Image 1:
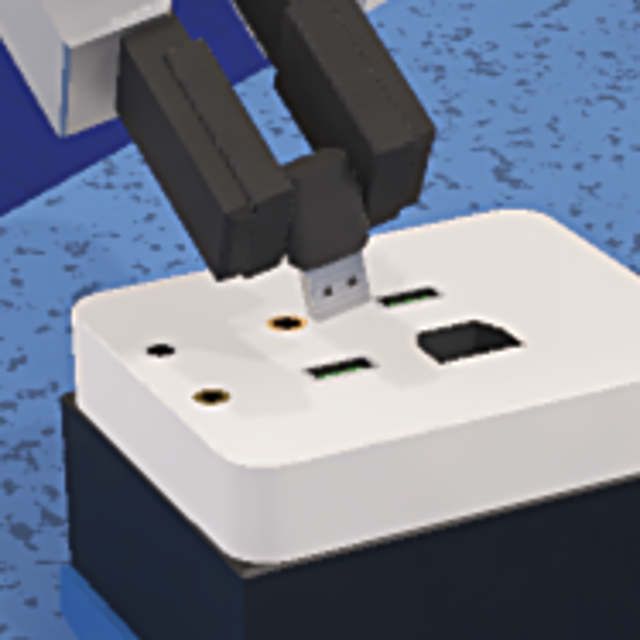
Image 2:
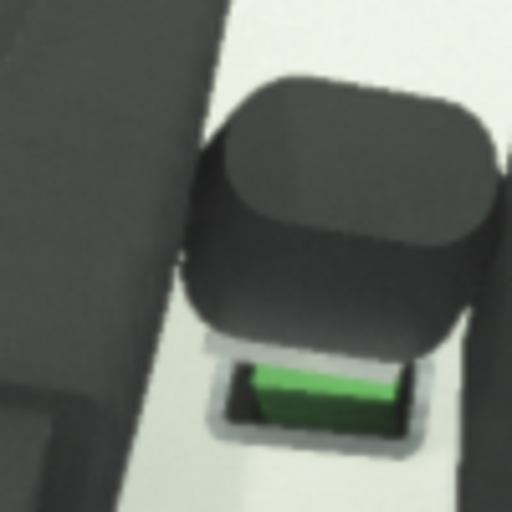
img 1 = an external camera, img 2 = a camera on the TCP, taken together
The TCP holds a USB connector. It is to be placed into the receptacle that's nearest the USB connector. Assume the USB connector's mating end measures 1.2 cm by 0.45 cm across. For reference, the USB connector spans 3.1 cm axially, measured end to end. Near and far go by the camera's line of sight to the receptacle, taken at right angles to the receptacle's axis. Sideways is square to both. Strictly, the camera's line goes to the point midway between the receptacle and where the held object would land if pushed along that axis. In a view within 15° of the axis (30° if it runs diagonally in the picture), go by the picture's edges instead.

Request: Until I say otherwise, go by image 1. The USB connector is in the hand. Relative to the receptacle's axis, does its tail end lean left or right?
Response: Left
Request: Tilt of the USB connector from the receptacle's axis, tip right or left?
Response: Right
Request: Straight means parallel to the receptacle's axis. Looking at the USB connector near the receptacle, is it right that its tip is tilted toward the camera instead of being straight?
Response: No
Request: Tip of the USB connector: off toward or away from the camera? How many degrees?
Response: Away, 5°
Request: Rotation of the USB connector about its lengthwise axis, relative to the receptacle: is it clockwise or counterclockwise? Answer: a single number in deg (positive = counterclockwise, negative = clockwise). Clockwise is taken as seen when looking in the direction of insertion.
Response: 0
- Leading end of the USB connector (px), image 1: [340, 308]
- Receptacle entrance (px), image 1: [340, 368]
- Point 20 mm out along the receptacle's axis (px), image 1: [339, 270]
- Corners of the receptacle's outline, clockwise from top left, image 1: [305, 369], [363, 356], [375, 366], [317, 379]
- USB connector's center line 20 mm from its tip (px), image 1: [320, 214]
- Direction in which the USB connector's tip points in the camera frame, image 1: [0.16, 0.79, 0.59]
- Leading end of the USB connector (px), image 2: [305, 332]
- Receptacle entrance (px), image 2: [321, 392]
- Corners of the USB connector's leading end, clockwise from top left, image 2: [217, 280], [405, 310], [394, 385], [201, 355]
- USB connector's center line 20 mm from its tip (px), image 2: [340, 226]
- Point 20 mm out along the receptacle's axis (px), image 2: [292, 293]
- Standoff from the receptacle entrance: 12 mm
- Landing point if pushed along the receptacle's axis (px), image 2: [322, 390]
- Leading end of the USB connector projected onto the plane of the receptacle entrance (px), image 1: [340, 368]
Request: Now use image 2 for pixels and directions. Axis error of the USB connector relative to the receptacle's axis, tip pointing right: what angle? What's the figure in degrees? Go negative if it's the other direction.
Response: -10
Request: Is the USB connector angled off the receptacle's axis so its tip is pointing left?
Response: Yes
